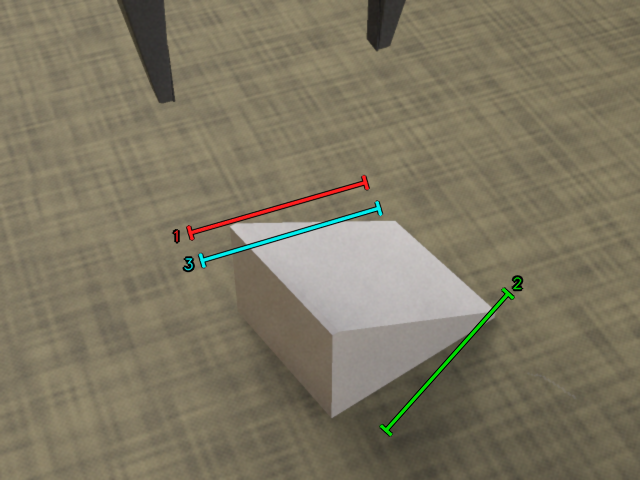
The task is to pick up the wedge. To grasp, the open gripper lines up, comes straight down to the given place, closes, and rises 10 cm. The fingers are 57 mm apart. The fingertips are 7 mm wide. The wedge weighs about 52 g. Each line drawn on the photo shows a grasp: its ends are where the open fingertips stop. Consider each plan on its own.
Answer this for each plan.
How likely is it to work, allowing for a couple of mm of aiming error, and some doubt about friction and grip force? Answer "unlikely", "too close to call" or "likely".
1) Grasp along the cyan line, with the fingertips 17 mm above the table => unlikely
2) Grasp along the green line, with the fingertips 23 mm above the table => unlikely
